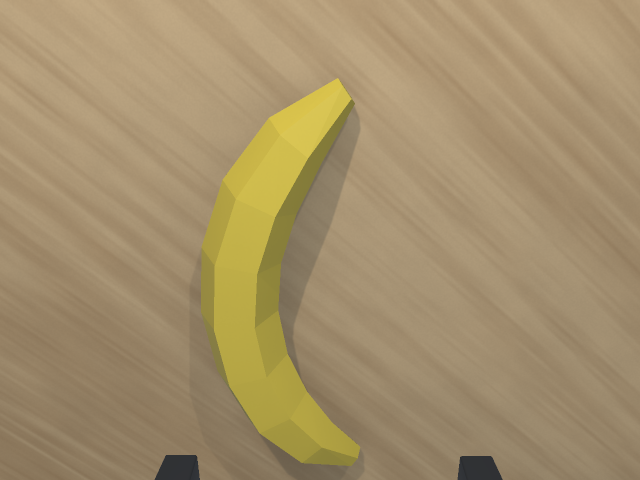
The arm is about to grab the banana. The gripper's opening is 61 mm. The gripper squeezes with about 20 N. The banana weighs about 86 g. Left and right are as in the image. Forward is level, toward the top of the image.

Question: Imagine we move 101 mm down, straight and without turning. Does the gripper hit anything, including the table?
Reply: Yes.

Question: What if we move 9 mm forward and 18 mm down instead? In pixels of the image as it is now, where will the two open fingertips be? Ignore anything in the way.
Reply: (212, 397) and (446, 398)
